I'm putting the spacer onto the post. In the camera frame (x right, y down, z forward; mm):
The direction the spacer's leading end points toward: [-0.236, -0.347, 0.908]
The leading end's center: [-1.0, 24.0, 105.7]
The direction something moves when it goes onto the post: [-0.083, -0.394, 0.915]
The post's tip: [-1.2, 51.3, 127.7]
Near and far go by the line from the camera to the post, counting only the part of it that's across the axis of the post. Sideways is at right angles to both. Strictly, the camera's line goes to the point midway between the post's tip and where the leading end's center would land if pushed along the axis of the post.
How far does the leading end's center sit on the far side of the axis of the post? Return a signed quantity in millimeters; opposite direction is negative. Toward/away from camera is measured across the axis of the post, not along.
-34
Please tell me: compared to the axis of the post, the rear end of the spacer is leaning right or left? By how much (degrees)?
Right, 9 deg
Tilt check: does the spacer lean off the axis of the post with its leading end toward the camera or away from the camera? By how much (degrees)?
Away, 2 deg
